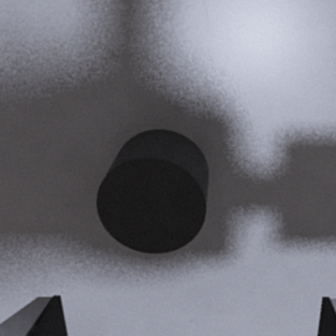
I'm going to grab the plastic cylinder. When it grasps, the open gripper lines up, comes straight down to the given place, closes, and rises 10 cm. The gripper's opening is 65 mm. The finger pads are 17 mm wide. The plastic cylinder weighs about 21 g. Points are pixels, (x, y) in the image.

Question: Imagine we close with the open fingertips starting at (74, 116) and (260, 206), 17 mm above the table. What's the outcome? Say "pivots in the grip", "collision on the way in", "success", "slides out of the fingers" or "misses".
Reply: success
